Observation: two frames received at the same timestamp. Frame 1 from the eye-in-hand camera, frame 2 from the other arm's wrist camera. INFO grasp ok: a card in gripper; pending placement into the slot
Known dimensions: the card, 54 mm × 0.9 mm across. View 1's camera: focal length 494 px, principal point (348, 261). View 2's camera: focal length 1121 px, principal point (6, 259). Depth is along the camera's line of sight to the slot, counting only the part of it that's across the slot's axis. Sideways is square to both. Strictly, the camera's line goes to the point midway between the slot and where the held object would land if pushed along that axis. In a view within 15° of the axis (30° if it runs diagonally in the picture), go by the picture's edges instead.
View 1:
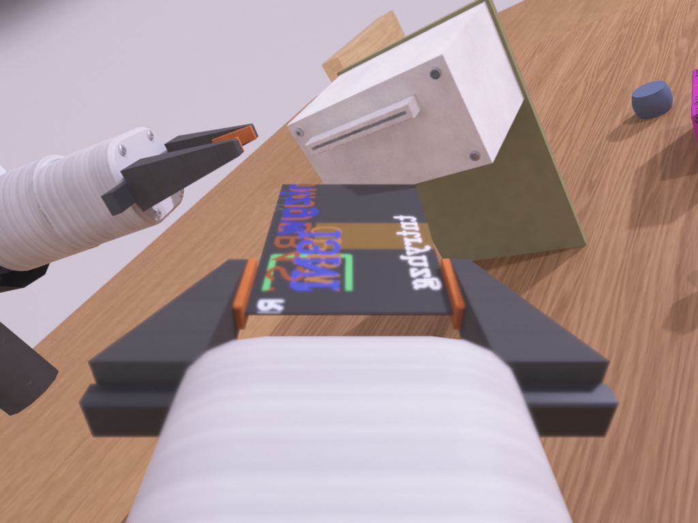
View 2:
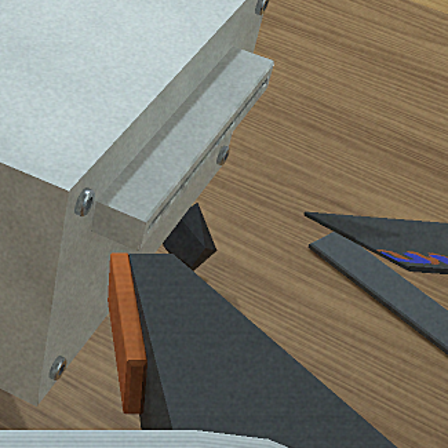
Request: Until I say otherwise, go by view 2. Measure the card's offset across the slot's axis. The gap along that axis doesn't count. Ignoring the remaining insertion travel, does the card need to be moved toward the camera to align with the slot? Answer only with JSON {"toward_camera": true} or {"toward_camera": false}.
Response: {"toward_camera": true}
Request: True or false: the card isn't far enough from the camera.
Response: False
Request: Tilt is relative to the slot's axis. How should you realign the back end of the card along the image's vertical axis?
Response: Tilt it down
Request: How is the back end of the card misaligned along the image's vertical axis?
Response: Tilted up
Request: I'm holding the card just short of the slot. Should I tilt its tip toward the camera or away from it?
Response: Away from the camera.
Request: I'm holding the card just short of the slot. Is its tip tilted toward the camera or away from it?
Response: Toward the camera.
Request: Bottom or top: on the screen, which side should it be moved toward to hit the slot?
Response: top
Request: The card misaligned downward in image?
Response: Yes
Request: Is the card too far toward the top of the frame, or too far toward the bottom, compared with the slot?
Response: Too far toward the bottom
